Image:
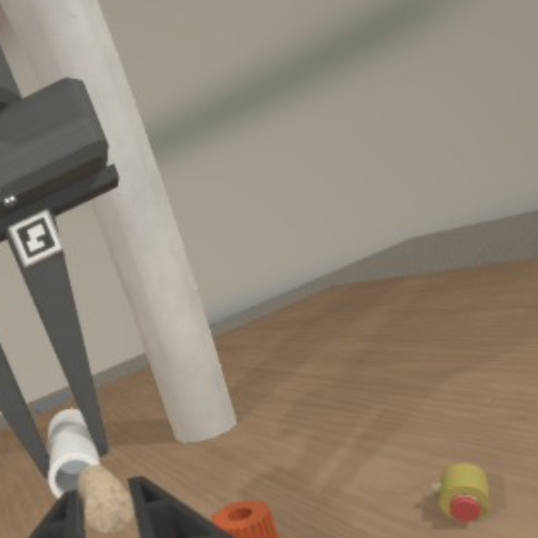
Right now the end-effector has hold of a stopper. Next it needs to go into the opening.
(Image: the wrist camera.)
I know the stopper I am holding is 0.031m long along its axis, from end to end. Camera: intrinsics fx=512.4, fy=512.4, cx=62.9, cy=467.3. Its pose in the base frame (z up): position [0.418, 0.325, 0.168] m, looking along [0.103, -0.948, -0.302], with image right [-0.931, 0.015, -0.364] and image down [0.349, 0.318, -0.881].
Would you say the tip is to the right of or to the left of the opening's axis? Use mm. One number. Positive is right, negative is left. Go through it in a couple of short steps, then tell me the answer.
Tip at [94, 481], opening at [75, 479]
Gap along the axis ≈ 1.2 mm
Pushed straight in, it lands at [94, 480]
Its miss has a component of 18.4 px right
Scale that way ≈ 2.71 px/mm
Offset = 18.4 / 2.71 = 6.8 mm
=> 6.8
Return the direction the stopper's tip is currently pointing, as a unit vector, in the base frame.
[0.09, -1.00, -0.03]
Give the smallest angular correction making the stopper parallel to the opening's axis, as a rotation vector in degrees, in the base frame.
[0, 0, -5]
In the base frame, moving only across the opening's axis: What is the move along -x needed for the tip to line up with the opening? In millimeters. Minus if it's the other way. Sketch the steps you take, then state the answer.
Move right ≈ -6.8 mm, along [-0.97, 0.01, -0.22]
Move to the far side ≈ -1.1 mm, along [0.22, 0.03, -0.97]
x: -6.8 × -0.97 + -1.1 × 0.22 = 6.4 mm
=> -6.4
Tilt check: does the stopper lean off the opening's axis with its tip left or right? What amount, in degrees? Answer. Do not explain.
5° left
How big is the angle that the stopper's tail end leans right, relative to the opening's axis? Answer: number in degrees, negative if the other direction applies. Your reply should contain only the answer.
5
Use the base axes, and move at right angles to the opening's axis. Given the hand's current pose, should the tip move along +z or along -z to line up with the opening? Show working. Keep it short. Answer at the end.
Move right ≈ -6.8 mm, along [-0.97, 0.01, -0.22]
Move to the far side ≈ -1.1 mm, along [0.22, 0.03, -0.97]
z: -6.8 × -0.22 + -1.1 × -0.97 = 2.6 mm
=> +z
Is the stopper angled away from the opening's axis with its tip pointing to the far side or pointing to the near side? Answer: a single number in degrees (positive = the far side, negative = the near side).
1
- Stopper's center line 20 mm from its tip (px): [103, 498]
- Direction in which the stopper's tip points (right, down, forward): [-0.09, -0.26, 0.96]
